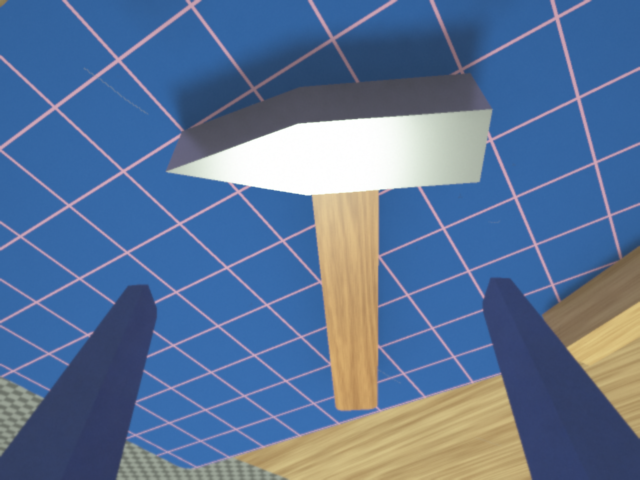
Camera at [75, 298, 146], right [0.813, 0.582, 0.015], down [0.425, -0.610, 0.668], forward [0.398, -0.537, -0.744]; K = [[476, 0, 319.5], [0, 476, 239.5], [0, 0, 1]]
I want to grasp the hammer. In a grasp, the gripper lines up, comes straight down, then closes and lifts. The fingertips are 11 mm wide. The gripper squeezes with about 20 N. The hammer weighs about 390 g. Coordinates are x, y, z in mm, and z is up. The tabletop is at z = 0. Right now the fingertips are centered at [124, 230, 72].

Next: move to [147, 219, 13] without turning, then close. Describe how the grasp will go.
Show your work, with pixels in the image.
Open fingertips: [241, 213] and [460, 209]
Their height above the table: 13 mm
Way in: clear.
The fingers overlap it by 5 mm from their tips.
Width at the pads: 22 mm
Once gripped, the pads press on it about 5° from head-on.
Weight: about 390 g
Center of mass: [352, 157], 22 mm horizontally from the middle of where it's gripped
The pads can hold that.
Answer: It's held firmly, and lifts cleanly.

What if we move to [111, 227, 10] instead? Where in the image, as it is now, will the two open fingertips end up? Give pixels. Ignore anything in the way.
[155, 141] and [397, 136]

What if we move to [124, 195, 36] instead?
[136, 274] and [373, 270]
